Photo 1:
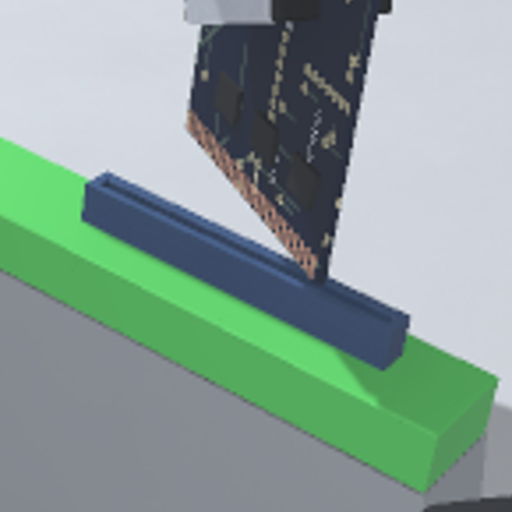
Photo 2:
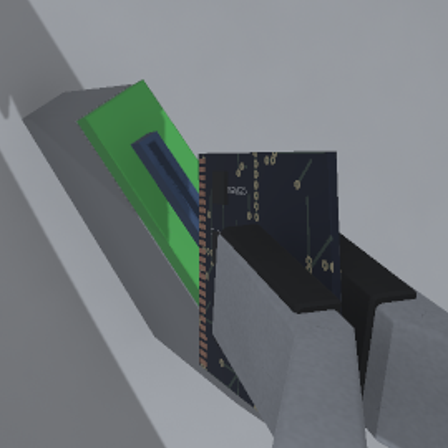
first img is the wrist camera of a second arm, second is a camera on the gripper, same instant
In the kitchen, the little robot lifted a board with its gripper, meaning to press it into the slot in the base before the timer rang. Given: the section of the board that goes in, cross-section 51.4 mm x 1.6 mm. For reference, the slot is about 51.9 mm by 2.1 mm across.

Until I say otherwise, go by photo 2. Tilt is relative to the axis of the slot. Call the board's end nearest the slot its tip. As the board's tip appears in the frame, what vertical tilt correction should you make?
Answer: Tip tilted down
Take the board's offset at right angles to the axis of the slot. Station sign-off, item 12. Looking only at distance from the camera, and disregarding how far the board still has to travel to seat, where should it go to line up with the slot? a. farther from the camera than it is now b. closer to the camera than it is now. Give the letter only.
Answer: a
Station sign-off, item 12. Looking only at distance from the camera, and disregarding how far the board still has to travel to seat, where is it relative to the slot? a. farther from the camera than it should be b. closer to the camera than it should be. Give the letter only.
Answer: b
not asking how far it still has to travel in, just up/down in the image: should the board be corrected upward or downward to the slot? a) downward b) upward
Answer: b
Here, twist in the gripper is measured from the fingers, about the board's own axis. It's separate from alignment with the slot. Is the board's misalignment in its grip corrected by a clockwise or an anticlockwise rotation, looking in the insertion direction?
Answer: Anticlockwise
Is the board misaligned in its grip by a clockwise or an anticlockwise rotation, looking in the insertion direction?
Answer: Clockwise
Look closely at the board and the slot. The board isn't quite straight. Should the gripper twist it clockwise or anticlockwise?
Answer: anticlockwise
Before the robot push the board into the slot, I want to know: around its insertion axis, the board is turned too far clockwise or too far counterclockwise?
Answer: Too far clockwise
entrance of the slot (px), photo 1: (241, 246)
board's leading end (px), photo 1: (249, 201)
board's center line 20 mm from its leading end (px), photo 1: (269, 85)
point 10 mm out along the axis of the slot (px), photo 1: (251, 190)
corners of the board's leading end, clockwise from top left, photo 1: (186, 130), (195, 130), (323, 283), (313, 283)
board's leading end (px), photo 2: (201, 256)
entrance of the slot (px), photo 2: (208, 227)
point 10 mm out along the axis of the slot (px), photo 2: (227, 230)
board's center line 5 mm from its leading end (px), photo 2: (210, 260)
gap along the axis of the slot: 3.7 mm
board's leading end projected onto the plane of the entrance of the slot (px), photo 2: (195, 255)
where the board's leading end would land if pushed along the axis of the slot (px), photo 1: (246, 221)
